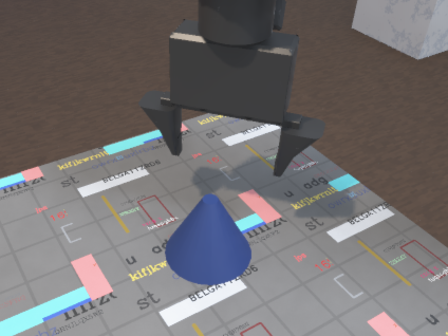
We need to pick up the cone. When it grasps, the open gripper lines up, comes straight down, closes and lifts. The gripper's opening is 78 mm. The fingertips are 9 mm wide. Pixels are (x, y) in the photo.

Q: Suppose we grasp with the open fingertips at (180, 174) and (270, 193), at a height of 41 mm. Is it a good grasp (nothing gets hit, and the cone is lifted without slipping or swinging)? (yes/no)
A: no
